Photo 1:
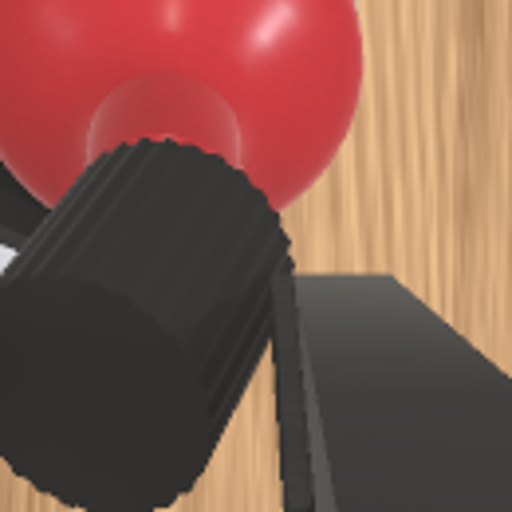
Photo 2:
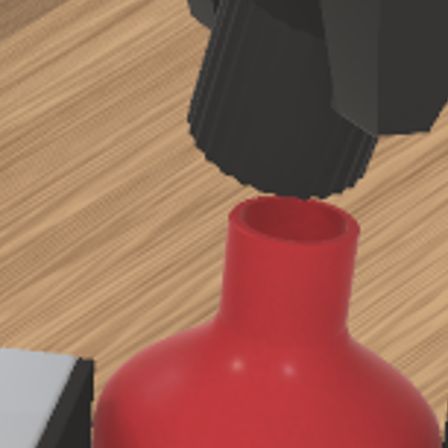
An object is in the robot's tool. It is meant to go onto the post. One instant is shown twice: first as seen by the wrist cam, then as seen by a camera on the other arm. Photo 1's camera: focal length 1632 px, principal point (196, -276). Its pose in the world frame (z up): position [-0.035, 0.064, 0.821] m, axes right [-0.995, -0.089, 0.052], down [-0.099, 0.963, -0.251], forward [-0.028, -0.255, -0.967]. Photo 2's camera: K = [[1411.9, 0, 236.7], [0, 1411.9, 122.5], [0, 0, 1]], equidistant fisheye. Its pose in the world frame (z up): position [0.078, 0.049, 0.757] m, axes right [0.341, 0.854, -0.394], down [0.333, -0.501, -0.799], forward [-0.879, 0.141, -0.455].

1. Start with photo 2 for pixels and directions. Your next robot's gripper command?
Tilt the object's back end 10.5 deg to the left and 17.6 deg away from the viewer, pivoting on its leading end. Move the object 2.5 mm to the right. Then push it straight on.
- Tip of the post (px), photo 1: (161, 209)
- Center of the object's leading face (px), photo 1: (178, 247)
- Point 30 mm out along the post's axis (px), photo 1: (152, 476)
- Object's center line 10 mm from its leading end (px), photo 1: (127, 327)
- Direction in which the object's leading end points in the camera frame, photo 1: [0.35, -0.26, 0.90]
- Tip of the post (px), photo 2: (294, 219)
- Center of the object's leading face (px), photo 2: (278, 136)
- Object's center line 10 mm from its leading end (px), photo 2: (307, 54)
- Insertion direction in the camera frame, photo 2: [-0.10, 0.94, 0.32]
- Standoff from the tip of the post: 8.4 mm
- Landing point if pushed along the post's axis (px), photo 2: (269, 215)
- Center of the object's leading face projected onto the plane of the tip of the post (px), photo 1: (179, 187)
